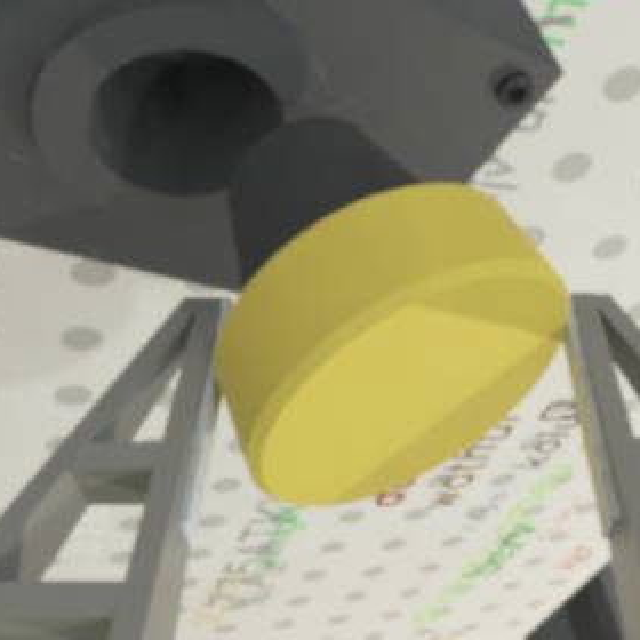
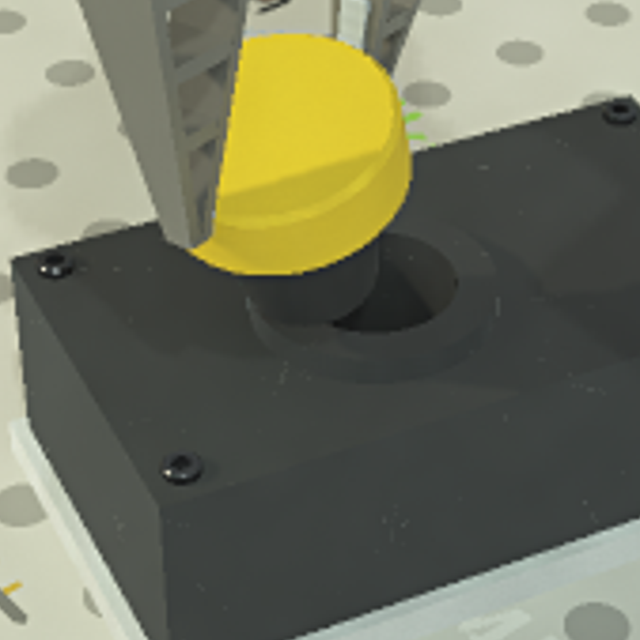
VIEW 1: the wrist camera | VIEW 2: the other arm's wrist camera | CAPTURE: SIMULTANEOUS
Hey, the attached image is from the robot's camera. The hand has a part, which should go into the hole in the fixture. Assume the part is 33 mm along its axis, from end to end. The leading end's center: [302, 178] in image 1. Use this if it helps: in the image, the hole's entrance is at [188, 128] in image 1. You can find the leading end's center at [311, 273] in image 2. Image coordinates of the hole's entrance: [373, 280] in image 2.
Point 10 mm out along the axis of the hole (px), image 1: [185, 182]
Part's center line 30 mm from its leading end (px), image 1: [413, 375]
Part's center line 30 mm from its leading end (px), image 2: [274, 134]
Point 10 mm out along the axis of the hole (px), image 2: [374, 227]
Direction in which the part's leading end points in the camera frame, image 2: [0.11, 0.62, 0.78]
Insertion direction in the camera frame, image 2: [-0.03, 0.80, 0.60]
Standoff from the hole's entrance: 9.7 mm
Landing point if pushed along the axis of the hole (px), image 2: [312, 325]
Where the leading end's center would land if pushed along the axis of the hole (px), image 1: [296, 127]
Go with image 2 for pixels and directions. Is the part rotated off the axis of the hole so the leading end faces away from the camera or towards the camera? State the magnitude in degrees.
Away, 14°
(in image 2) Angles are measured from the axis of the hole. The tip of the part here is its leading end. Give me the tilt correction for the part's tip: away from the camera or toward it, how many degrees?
Toward the camera, 14°
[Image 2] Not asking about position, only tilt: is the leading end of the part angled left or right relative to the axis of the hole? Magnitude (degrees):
Right, 9°
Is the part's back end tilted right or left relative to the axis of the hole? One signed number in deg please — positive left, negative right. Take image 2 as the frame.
9
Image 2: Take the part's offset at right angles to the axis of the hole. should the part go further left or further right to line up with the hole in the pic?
further right
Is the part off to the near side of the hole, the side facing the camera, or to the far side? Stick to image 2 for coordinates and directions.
near
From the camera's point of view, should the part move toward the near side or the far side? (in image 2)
Toward the far side.
